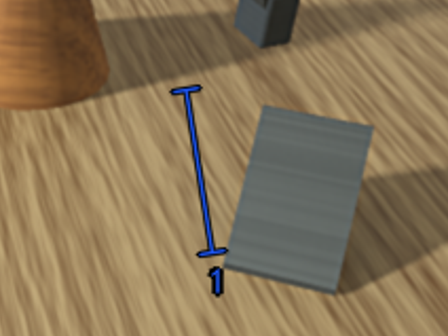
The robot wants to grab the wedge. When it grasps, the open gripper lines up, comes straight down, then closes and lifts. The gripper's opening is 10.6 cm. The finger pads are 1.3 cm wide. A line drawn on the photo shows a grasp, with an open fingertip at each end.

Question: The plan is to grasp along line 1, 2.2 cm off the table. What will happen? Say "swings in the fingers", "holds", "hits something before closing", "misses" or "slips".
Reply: misses
